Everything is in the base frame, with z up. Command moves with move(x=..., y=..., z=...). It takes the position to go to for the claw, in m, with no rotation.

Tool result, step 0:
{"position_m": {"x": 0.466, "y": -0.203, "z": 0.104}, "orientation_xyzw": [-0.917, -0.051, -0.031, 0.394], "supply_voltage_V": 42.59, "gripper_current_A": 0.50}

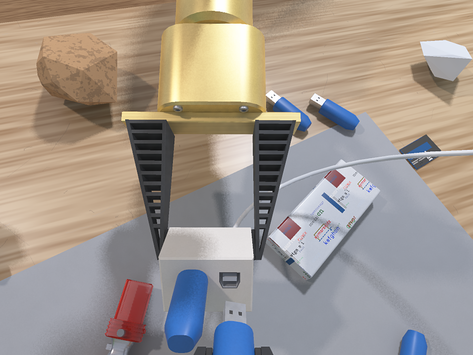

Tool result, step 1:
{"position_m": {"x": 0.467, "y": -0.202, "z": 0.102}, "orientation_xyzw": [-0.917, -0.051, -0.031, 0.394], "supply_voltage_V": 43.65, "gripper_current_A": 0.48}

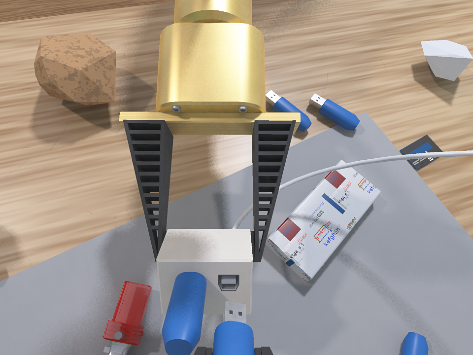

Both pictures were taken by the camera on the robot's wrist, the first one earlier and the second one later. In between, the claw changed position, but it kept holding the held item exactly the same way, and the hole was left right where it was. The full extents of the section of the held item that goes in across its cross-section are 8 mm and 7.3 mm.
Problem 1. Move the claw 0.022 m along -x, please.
move(x=0.445, y=-0.202, z=0.102)

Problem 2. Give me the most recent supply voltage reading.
43.65 V
